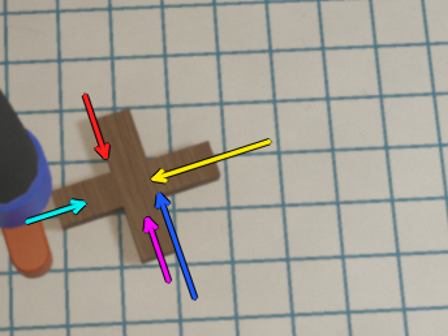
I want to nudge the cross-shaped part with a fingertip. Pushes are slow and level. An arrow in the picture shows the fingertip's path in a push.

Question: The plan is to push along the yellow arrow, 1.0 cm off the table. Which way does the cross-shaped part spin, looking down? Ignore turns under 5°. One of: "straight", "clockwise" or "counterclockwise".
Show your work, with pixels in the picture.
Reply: The push goes from [269, 141] to [153, 178].
In the picture, it goes mostly left.
The center of mass is at [135, 185].
The push's line passes through the center of mass.
Pushing left, through the center of mass, slides it with almost no turn.
Answer: straight
